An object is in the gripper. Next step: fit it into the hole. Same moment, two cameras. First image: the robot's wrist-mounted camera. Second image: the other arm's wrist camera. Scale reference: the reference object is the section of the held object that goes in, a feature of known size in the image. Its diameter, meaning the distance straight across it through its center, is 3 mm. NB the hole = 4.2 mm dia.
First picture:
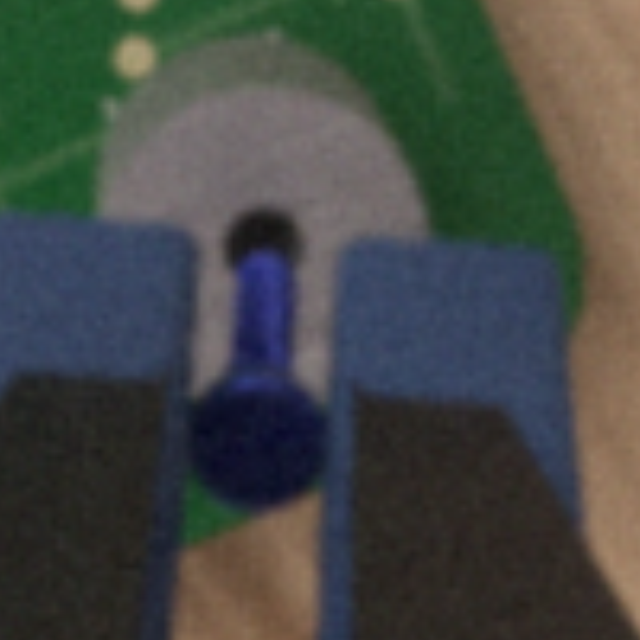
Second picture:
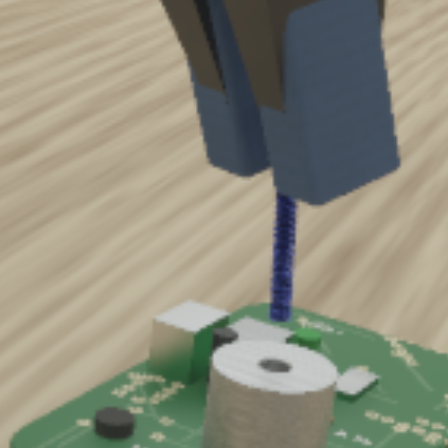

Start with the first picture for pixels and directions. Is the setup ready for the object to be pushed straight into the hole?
No. Swing the object's rear end 4 deg to the right and 2 deg toward the top of the picture, pivoting on its tip. Then push it straight in.
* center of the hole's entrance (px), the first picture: (265, 250)
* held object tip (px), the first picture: (266, 282)
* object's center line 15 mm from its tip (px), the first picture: (260, 379)
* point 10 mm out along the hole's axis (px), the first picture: (277, 299)
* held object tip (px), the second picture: (280, 318)
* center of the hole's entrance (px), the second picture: (275, 365)
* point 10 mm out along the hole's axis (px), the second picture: (285, 294)
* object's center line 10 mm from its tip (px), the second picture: (284, 244)
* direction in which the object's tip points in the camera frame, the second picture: [-0.04, 0.95, 0.31]
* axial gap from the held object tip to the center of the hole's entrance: 0.65 cm
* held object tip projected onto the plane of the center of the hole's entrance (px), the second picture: (273, 364)
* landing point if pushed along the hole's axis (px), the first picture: (259, 251)
